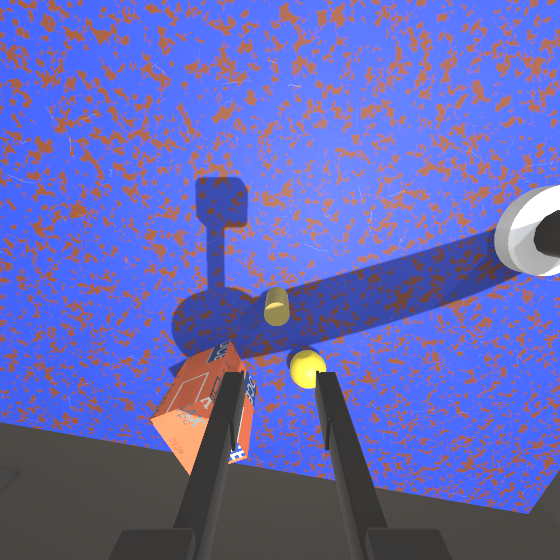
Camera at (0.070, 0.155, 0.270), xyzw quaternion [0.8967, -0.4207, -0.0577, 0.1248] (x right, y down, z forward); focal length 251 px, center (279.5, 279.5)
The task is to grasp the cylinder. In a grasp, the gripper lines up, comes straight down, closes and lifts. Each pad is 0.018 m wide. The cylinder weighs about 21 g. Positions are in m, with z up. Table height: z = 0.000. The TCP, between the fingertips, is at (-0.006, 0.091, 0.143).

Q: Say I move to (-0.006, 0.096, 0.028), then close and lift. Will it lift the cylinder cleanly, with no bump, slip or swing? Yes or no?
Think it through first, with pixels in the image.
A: Open fingertips: (255, 306) and (296, 305)
Their height above the table: 0.028 m
Way in: clear.
The fingers overlap it by 0.021 m from their tips.
Width at the pads: 0.024 m
Once gripped, the pads press on it head-on.
Weight: about 21 g
Center of mass: (277, 304), 0.000 m horizontally from the middle of where it's gripped
The pads can hold that.
Answer: Yes
